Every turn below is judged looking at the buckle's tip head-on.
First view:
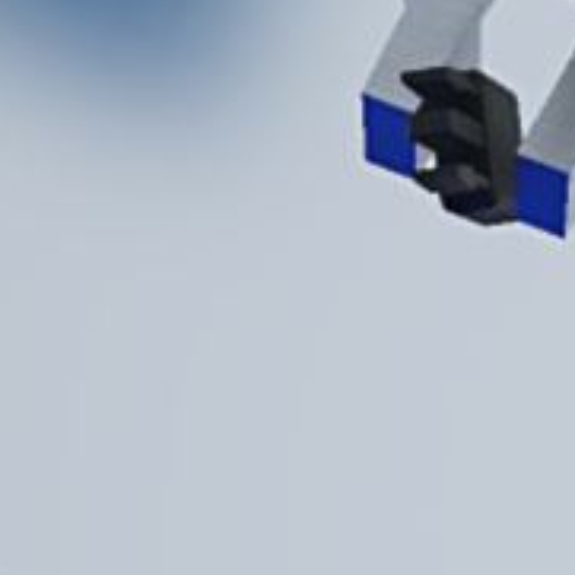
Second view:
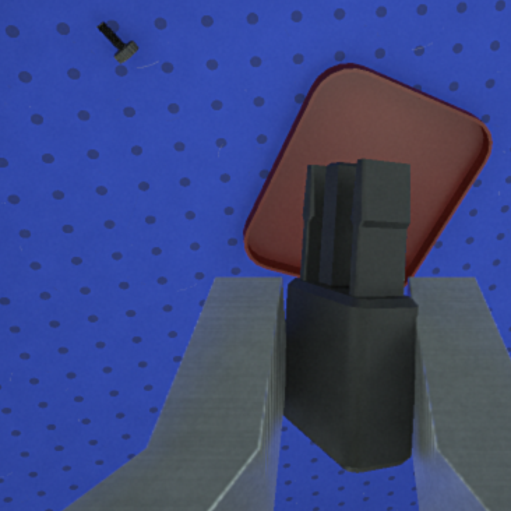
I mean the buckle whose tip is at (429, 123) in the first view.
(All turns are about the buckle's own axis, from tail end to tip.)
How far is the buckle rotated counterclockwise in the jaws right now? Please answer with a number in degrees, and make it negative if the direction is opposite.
28.4

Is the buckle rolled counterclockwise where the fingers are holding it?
Yes
